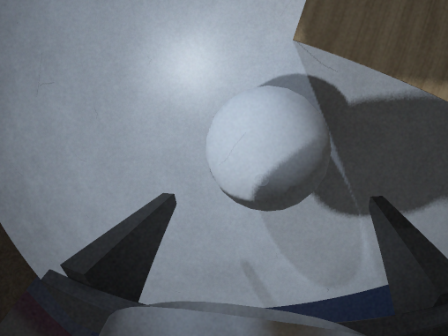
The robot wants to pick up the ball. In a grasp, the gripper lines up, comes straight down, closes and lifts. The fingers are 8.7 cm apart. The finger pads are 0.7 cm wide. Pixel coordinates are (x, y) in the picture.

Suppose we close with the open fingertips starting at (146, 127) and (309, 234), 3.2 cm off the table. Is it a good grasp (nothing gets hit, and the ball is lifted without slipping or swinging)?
No.
